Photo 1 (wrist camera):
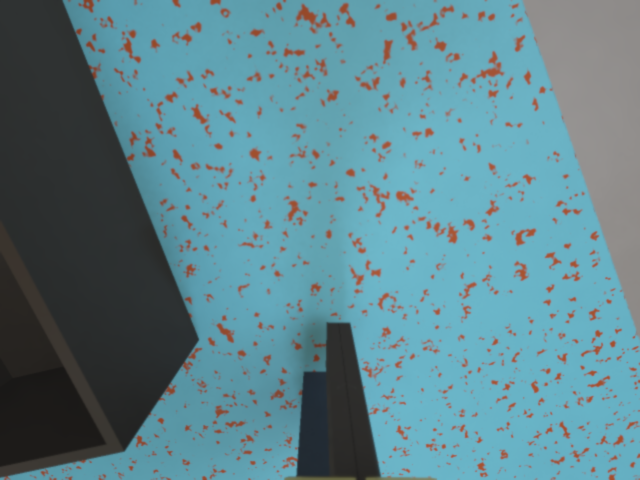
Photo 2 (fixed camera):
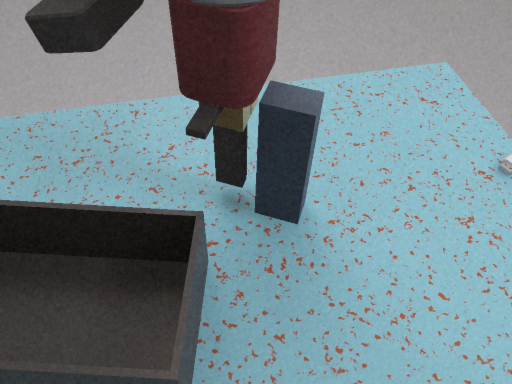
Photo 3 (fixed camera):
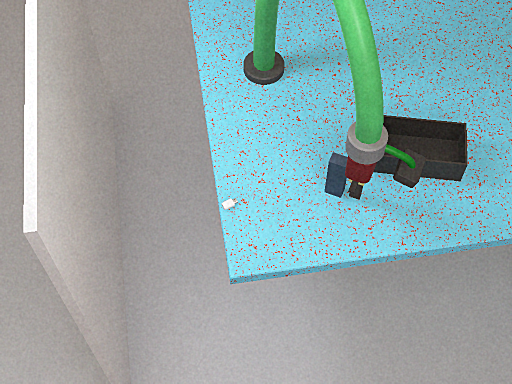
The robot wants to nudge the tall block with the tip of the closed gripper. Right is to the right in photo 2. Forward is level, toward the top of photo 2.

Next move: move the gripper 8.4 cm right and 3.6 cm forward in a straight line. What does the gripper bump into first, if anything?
The tall block
